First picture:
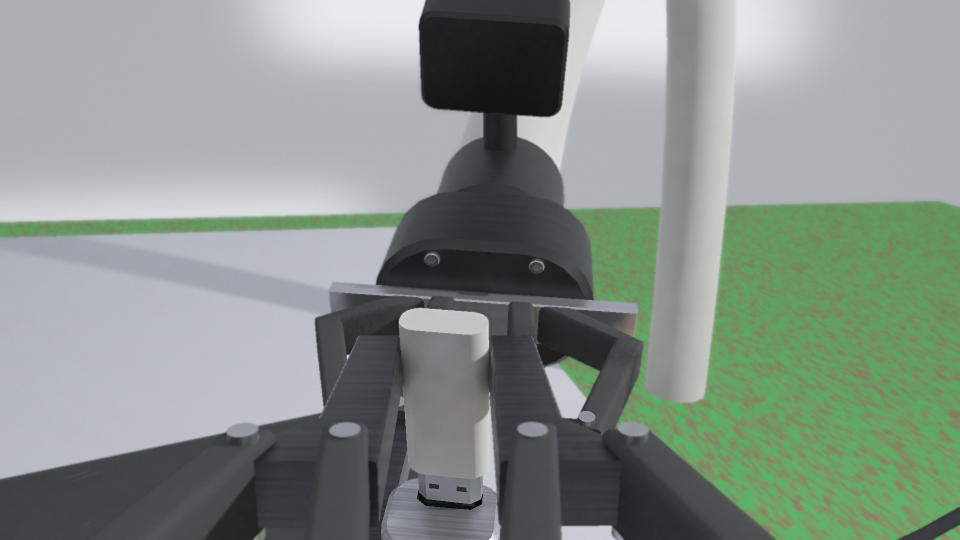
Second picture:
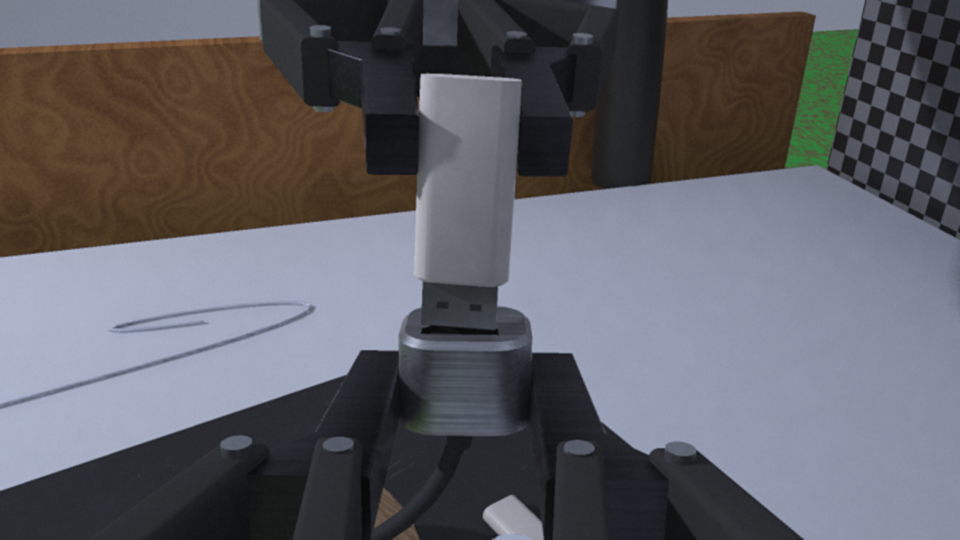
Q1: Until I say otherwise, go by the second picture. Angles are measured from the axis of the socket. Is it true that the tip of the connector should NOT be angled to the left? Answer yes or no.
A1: yes
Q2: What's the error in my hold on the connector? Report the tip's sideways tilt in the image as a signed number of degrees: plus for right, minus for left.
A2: -2°
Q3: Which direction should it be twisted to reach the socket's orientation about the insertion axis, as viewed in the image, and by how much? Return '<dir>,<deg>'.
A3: counterclockwise,4
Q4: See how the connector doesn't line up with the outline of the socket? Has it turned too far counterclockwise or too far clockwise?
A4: clockwise
